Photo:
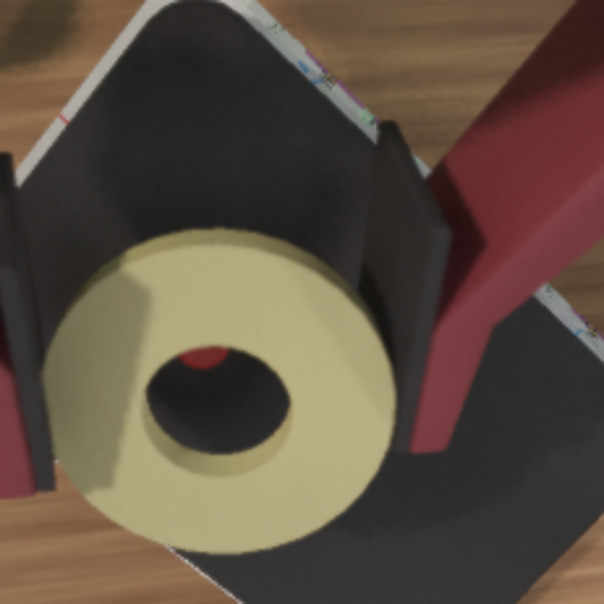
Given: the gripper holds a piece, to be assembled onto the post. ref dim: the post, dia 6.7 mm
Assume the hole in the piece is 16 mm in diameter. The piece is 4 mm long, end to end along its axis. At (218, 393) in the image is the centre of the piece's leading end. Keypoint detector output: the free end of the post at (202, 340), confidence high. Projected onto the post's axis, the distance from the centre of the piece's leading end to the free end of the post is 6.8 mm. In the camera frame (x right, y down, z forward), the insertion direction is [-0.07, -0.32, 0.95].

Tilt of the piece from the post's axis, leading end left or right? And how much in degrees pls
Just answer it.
Right, 7 degrees
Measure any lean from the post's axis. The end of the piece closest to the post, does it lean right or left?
It leans right.
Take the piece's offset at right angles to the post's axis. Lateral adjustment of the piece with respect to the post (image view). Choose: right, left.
Left
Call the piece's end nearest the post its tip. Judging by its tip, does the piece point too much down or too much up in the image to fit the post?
up
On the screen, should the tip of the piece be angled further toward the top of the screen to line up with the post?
No
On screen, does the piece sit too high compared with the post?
No
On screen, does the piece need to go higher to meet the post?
Yes
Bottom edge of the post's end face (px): (202, 364)
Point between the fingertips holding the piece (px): (213, 412)
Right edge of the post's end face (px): (226, 339)
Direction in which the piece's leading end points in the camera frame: [0.05, -0.58, 0.81]
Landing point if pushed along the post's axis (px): (214, 380)
